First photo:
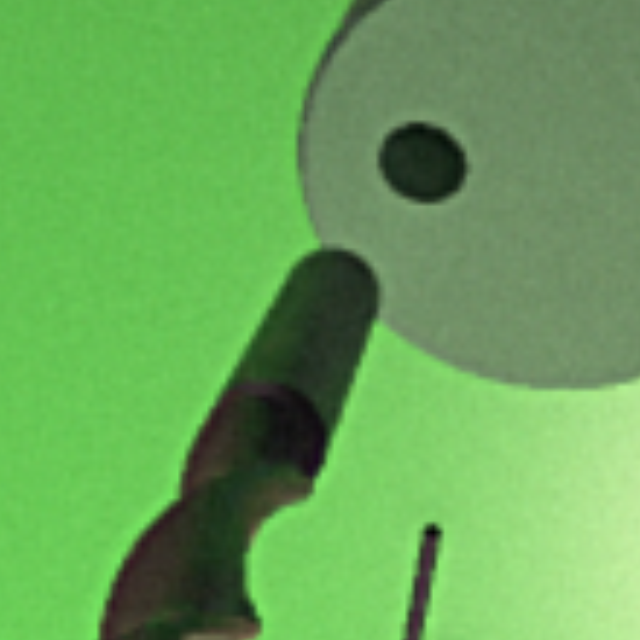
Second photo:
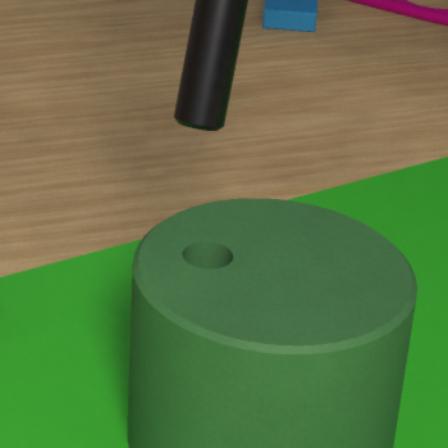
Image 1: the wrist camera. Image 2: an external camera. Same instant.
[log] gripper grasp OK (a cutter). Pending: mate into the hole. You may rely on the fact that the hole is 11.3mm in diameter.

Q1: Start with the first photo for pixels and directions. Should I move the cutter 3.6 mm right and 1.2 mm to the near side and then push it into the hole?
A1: No. Swing the cutter's tail end 19° to the far side, pivoting on its leading end. Then make that move, and guide it straight in.
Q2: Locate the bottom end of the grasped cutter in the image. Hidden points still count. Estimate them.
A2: (333, 292)
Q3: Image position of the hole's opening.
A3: (422, 163)
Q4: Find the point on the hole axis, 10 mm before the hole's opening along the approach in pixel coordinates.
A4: (406, 203)
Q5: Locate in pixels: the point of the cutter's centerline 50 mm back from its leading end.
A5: (265, 440)
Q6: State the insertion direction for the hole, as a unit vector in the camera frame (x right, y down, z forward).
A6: [0.38, -0.52, 0.77]
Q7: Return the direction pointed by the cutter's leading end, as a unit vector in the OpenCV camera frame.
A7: [0.28, -0.25, 0.93]
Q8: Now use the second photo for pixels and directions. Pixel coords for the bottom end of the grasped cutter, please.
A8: (197, 126)
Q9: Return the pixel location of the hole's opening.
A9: (207, 255)
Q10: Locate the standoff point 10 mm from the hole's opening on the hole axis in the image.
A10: (210, 215)
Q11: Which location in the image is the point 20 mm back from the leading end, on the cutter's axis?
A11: (215, 32)
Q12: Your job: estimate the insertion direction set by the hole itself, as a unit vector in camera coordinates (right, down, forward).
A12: [-0.02, 0.90, 0.44]
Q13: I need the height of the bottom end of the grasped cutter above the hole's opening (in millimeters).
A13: 31.2 mm
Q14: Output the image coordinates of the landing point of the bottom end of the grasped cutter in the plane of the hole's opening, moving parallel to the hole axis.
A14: (190, 253)
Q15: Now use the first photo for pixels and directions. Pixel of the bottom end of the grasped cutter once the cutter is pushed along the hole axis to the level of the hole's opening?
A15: (392, 159)
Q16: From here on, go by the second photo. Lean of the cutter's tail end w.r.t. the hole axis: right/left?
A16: right
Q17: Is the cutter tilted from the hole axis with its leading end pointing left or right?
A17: left
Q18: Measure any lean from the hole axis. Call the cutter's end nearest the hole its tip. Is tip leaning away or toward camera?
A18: toward
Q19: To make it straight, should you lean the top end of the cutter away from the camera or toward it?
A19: toward
